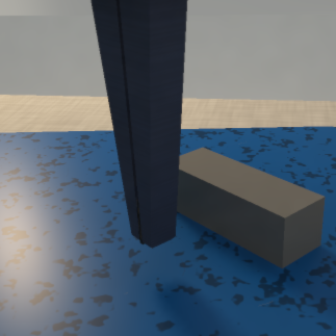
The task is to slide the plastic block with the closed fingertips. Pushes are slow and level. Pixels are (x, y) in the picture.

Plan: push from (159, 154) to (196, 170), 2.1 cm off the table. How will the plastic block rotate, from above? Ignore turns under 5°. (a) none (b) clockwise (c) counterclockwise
a
